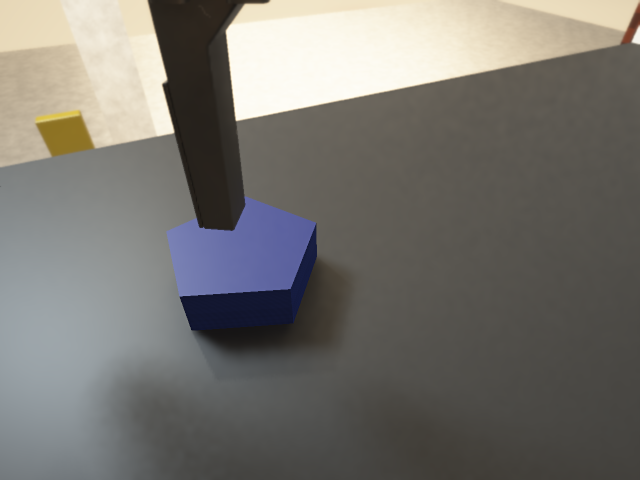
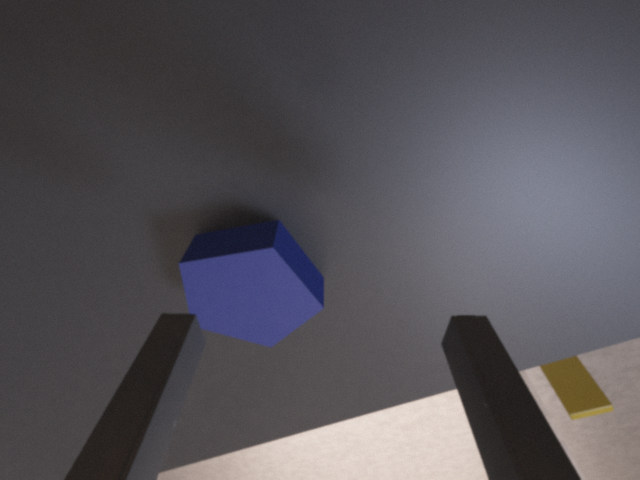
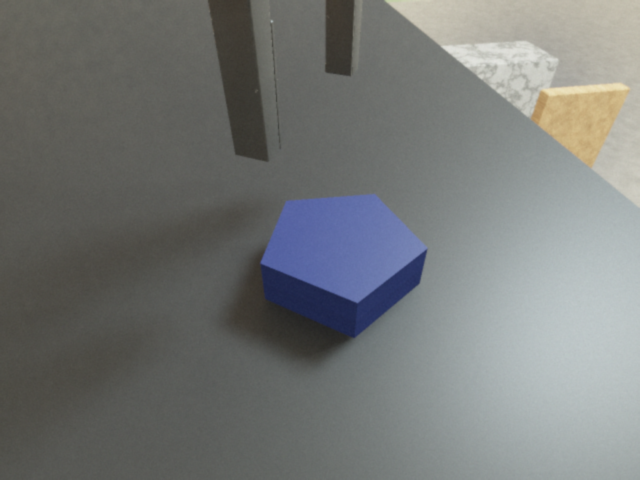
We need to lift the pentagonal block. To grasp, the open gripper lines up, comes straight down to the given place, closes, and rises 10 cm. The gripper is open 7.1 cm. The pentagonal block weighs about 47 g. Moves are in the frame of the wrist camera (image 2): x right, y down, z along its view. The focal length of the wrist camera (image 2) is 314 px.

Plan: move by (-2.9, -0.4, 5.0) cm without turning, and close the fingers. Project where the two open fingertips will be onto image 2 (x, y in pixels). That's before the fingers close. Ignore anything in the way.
(178, 288) and (335, 289)

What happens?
It's held firmly, and lifts cleanly.
